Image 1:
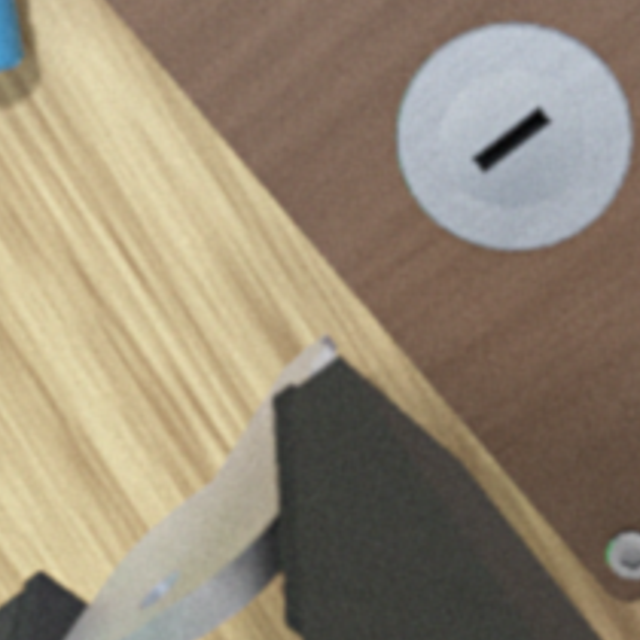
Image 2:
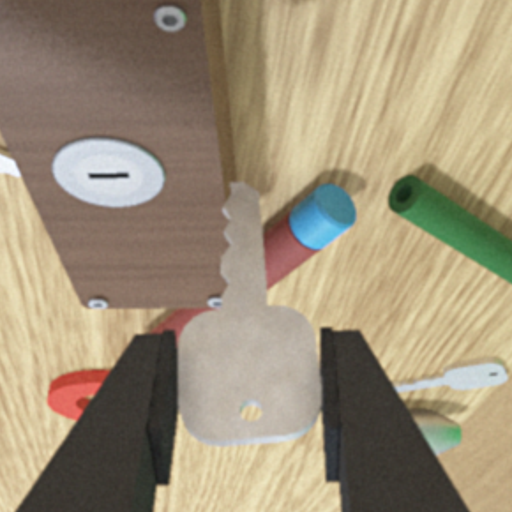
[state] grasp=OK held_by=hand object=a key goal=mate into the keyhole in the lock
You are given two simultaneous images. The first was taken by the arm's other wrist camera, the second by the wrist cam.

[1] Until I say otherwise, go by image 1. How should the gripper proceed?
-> Swing the key's tail end 2.2° right and 3.5° towards the camera, pivoting on its tip. Move the key 10.7 mm right and 26.9 mm towards the camera. Then slide it straight in.

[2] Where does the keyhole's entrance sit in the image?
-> [511, 140]

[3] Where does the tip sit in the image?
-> [323, 346]

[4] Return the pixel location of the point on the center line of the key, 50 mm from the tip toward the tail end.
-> [171, 606]

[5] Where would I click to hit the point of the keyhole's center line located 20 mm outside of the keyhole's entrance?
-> [502, 185]

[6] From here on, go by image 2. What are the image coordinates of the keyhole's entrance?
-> [108, 175]

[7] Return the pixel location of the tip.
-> [237, 185]

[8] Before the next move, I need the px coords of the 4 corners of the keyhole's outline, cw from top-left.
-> [87, 172], [128, 172], [130, 178], [89, 178]

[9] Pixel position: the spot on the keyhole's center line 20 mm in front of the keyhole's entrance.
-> [98, 253]

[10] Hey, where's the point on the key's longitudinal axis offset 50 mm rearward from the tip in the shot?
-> [251, 413]

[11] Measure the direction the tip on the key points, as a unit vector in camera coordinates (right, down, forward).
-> [-0.08, -0.83, 0.55]

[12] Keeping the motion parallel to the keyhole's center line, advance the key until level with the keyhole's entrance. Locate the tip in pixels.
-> [237, 161]

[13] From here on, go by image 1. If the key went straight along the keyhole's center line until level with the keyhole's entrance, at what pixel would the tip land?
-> [333, 326]

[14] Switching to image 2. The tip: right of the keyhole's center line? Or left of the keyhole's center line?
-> Right

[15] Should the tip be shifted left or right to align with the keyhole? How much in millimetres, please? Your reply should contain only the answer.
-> Left, 27.3 mm
